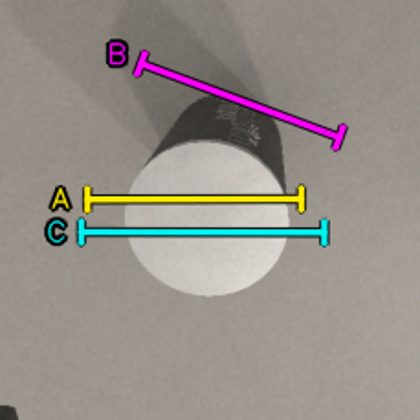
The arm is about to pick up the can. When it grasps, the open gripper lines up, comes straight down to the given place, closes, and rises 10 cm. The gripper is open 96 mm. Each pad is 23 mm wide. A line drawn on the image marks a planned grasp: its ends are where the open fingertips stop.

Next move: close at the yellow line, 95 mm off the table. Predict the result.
It's held firmly, and lifts cleanly.
